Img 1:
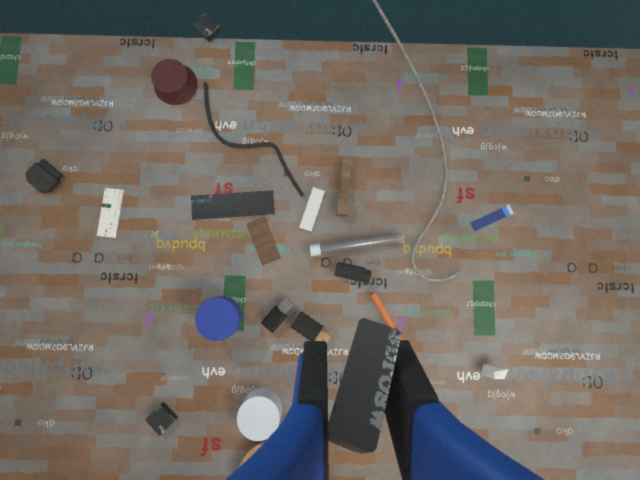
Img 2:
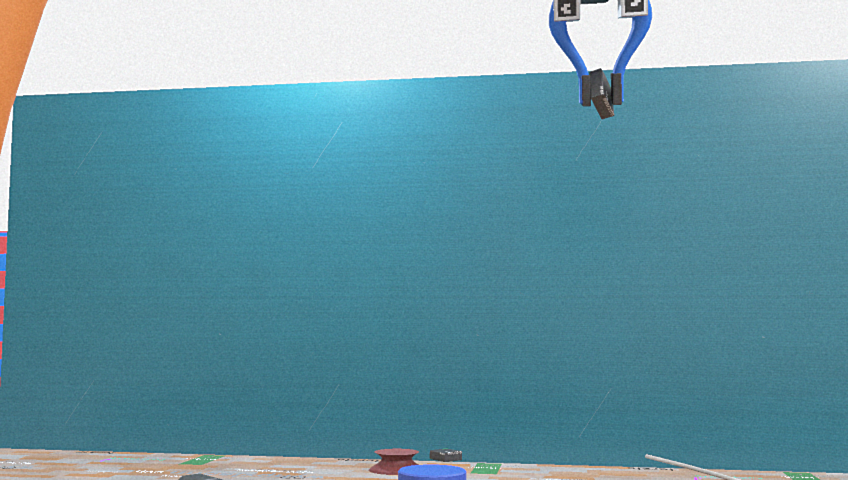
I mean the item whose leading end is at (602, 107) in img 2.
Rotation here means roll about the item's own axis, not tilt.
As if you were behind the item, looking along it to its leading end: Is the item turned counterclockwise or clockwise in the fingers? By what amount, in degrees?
Clockwise, 20 degrees
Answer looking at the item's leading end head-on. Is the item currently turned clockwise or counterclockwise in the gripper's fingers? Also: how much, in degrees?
Counterclockwise, 20 degrees
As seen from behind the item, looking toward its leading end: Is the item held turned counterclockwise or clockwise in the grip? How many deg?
Clockwise, 20 degrees
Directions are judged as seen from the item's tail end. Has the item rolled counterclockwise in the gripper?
No
